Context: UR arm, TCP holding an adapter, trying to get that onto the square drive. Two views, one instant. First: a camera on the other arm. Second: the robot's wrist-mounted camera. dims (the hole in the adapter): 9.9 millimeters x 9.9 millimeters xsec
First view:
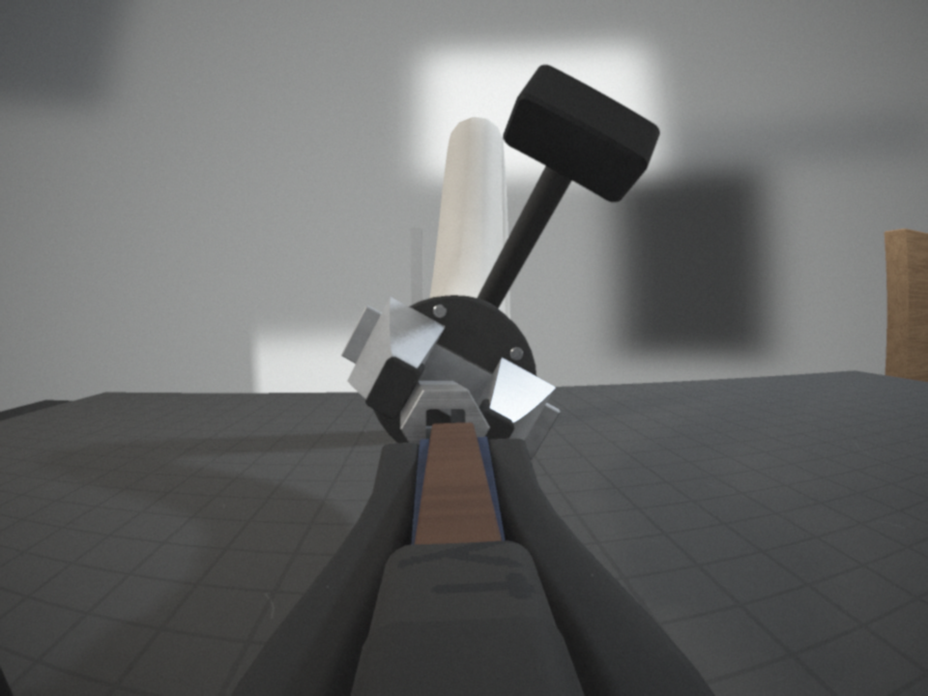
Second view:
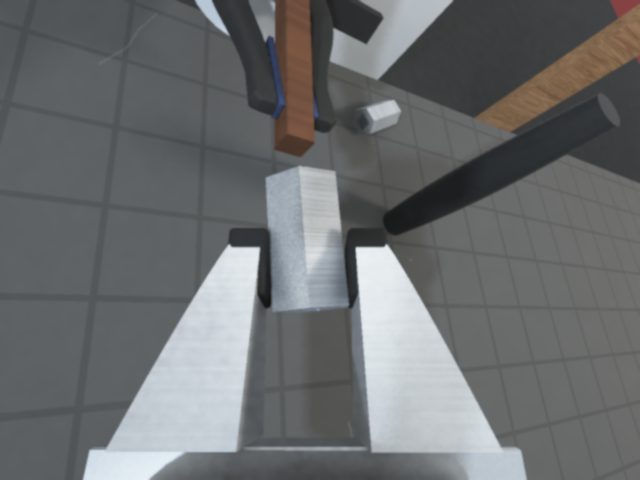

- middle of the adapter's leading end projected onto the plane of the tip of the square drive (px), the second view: (300, 146)
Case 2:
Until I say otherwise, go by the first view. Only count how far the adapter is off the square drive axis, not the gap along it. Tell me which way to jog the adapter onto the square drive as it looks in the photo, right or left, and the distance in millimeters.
Right, 1.9 millimeters
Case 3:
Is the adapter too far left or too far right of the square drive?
left
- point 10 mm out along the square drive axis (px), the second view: (294, 175)
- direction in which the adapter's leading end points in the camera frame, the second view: [-0.08, -0.97, 0.25]
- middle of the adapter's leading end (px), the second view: (301, 181)
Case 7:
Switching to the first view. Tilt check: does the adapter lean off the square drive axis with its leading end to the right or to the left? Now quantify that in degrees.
right, 5 degrees
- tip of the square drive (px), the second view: (294, 146)
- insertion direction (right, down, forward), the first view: [0.03, 0.06, -1.00]
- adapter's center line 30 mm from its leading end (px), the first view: (437, 413)
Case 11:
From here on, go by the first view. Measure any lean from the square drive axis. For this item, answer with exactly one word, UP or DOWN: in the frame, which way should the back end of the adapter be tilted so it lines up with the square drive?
UP
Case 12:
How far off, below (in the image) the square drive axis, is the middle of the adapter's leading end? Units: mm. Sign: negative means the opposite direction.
-0.8
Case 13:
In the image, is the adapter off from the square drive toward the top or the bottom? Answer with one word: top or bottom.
top
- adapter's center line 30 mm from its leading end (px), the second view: (309, 283)
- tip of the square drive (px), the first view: (453, 443)
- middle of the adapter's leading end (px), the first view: (445, 428)
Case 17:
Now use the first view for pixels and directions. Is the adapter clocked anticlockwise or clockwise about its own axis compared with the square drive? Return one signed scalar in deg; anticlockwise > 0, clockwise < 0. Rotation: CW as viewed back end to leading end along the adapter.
3
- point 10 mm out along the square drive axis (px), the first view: (453, 433)
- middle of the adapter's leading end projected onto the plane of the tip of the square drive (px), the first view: (445, 440)
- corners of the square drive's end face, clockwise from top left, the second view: (287, 133), (315, 142), (300, 157), (273, 149)
